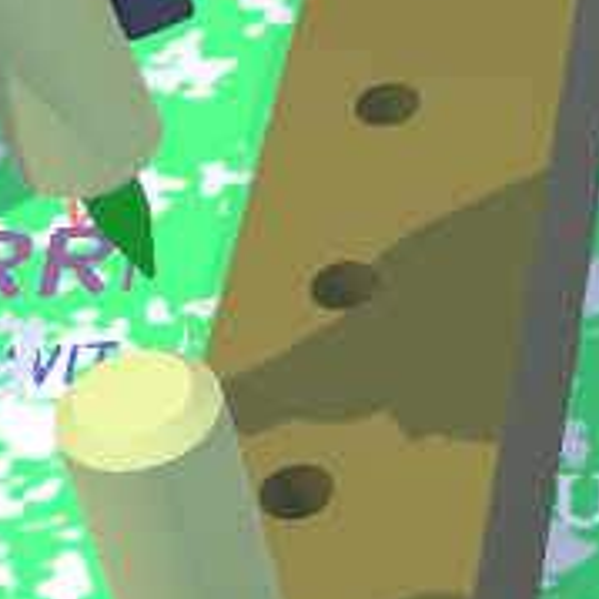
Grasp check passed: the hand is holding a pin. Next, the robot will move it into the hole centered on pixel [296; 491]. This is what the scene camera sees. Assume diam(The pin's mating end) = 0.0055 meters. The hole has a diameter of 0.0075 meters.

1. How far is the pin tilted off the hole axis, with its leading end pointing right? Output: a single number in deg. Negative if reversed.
6
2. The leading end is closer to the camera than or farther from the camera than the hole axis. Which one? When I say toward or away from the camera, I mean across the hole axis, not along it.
farther
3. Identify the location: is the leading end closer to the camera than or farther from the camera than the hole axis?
farther
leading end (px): (151, 276)
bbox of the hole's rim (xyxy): [258, 464, 333, 519]
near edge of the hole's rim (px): (304, 517)
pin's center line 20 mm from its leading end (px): (78, 120)
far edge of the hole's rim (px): (288, 466)
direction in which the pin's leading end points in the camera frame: [0.15, 0.68, 0.72]
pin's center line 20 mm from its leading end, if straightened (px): (102, 115)
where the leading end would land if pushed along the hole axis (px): (201, 442)
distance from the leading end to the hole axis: 12.7 mm
